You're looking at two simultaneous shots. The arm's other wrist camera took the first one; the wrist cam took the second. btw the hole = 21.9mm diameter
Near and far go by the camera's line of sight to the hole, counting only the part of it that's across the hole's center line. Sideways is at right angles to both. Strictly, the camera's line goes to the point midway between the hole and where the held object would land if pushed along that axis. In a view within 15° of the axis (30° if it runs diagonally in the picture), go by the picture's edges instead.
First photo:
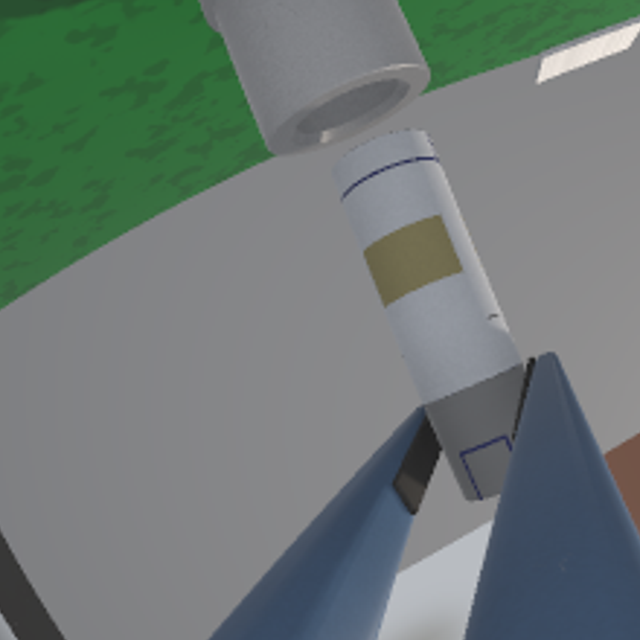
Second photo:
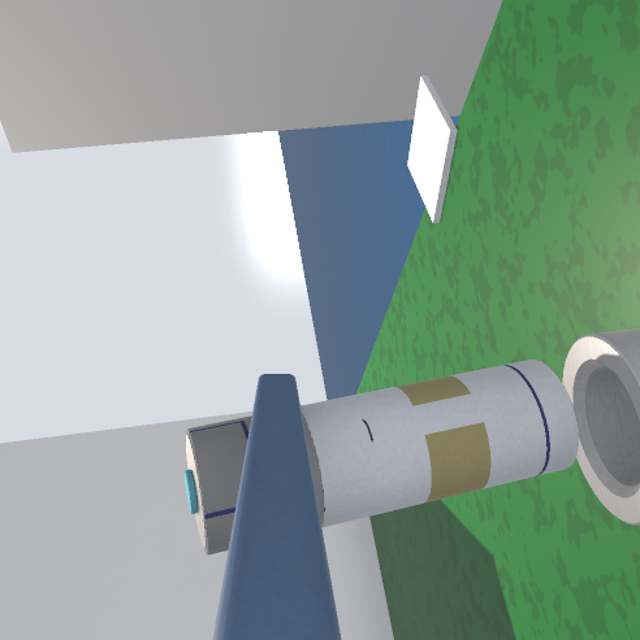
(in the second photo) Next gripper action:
Tilt the grasped cell's tail end 4 degrees up in the image and 6 degrees away from the camera, pivoting on its tip. Shift the grasped cell 3.9 mm down in the image and 4.0 mm toward the camera. Then push it straight in.
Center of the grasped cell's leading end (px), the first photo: (380, 154)
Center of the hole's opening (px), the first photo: (350, 113)
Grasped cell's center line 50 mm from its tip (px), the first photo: (473, 385)
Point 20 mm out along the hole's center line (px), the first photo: (390, 202)
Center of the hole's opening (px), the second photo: (606, 426)
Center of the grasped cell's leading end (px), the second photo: (547, 413)
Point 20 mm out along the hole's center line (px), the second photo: (506, 440)
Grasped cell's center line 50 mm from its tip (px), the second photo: (304, 466)
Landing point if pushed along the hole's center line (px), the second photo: (591, 407)
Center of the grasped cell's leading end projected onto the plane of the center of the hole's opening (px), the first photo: (362, 115)
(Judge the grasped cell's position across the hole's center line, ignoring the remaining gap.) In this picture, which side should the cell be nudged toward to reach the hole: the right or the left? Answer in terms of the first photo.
It should be nudged toward the left.
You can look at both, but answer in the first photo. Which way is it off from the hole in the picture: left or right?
Right
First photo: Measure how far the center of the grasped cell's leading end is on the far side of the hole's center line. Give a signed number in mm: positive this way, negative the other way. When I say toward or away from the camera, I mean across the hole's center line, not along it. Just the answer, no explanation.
5.2
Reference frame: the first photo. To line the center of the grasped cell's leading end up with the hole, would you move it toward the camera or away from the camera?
Toward
